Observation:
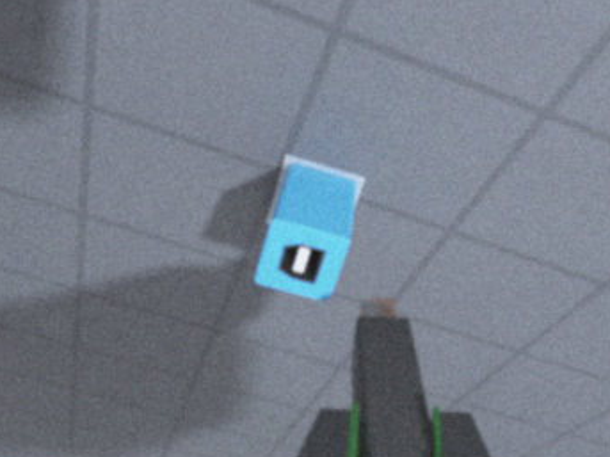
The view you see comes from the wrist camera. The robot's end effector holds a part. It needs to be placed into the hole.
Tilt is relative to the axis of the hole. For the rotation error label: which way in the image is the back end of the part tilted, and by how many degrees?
Right, 5°
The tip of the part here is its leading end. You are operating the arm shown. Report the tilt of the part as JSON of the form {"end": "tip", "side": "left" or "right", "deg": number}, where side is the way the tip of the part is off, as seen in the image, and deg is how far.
{"end": "tip", "side": "left", "deg": 5}
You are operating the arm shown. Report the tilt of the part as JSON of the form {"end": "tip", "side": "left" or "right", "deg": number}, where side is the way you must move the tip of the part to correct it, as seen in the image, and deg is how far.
{"end": "tip", "side": "right", "deg": 5}
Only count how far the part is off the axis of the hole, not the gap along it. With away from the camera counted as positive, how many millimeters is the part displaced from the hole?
9.2 mm
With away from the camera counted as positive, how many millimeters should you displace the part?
-9.2 mm
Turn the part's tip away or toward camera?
toward
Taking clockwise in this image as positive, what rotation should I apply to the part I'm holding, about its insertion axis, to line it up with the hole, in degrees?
+11°
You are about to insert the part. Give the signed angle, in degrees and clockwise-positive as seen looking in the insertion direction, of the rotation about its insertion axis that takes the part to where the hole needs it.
+11°
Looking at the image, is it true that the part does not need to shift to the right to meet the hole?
Yes
